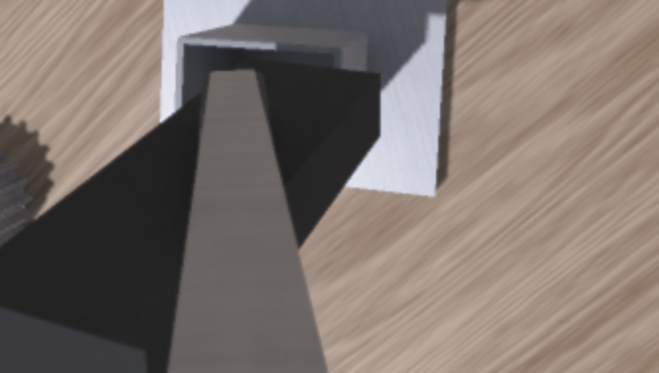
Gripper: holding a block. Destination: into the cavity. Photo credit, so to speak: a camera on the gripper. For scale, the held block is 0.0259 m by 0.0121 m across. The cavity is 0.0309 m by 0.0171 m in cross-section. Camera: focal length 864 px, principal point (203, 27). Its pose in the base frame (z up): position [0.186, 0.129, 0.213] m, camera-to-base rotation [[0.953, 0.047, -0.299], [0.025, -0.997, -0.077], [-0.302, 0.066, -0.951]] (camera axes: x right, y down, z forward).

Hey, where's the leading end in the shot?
(311, 95)
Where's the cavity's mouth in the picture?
(255, 91)
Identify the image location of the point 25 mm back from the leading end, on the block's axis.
(255, 152)
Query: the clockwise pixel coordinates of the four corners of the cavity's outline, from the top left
(183, 43), (334, 53), (330, 141), (180, 126)
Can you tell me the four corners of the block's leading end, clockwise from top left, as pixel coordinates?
(245, 57), (380, 73), (380, 136), (247, 116)
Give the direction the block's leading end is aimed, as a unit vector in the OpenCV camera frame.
[0.46, -0.29, 0.84]
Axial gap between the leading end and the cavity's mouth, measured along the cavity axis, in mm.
10.9 mm
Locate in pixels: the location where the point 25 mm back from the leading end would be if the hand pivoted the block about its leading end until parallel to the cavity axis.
(281, 118)
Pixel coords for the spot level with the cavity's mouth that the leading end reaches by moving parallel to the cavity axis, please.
(321, 87)
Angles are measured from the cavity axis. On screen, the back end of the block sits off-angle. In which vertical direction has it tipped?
Down
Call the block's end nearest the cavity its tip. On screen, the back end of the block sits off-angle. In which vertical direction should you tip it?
Up
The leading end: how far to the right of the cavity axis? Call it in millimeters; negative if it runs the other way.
+13.3
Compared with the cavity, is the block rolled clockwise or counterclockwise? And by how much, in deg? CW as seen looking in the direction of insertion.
0 degrees
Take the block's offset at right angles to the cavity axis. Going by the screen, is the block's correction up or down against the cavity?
The correction is down on the screen.
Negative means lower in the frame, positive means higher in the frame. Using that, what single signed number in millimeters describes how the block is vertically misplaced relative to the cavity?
+1.2 mm
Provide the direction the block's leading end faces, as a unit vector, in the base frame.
[0.17, 0.24, -0.96]
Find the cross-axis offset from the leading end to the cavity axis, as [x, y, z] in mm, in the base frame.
[-13.2, -1.6, 0.0]
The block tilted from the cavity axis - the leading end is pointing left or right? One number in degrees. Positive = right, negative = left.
+10
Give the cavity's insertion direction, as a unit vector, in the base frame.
[0.00, 0.00, -1.00]
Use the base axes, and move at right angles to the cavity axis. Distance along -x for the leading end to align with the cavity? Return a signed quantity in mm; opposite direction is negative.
+13.2
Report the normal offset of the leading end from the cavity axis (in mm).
13.3
